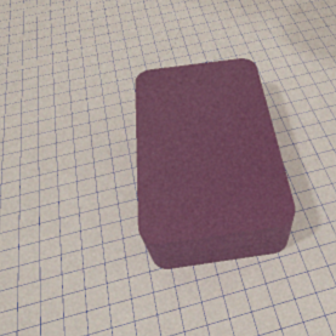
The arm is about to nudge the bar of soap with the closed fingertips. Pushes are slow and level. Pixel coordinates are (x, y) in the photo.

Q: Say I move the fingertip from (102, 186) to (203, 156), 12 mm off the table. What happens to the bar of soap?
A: It slides along with almost no turn.
